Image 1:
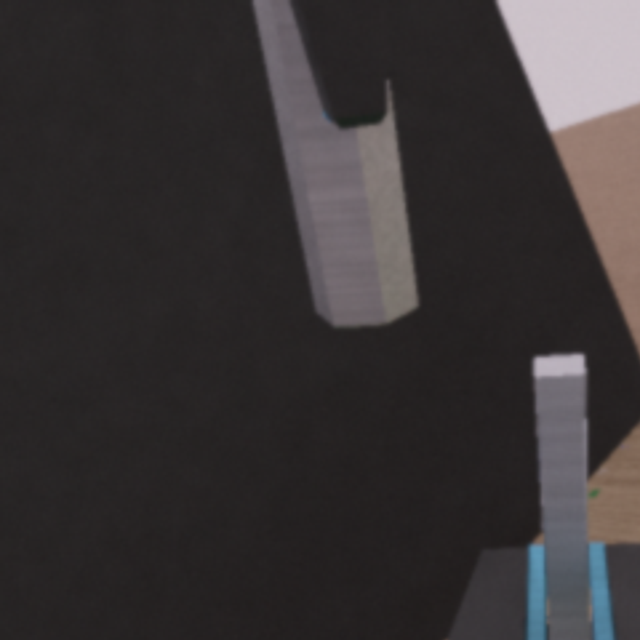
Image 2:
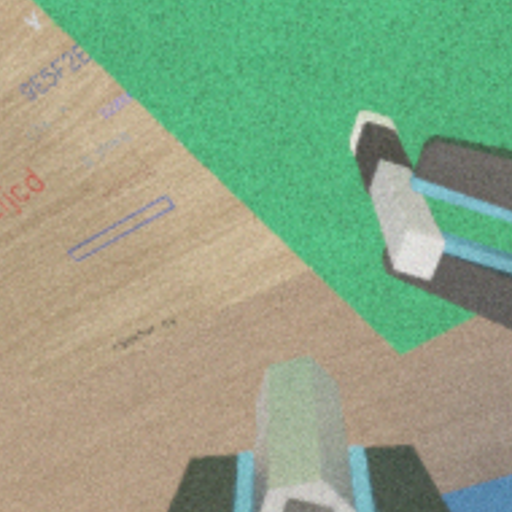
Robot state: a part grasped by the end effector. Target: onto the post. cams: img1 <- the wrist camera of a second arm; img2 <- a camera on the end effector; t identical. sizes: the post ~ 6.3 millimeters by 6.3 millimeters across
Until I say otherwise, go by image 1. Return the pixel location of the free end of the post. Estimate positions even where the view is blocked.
[559, 365]
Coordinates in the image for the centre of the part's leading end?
[367, 310]
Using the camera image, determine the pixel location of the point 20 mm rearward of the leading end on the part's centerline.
[340, 147]
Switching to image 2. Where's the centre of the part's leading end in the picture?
[296, 392]
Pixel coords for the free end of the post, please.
[419, 255]
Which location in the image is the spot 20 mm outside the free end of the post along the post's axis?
[438, 303]
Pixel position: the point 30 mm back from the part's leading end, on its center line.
[302, 488]
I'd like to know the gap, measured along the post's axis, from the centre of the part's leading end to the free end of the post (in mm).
5 mm
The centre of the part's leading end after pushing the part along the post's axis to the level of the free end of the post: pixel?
[296, 380]
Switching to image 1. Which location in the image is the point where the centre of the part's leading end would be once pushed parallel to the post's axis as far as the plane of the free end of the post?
[373, 343]
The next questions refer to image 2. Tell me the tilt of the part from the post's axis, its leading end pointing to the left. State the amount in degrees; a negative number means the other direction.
0
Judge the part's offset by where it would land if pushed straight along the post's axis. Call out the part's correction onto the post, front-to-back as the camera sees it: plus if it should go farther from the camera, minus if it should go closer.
-17 mm
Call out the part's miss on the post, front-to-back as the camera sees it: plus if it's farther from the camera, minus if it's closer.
+17 mm
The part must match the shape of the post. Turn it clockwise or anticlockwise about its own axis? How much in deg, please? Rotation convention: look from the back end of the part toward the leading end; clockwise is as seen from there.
0°
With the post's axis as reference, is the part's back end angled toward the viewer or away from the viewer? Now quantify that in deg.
0°
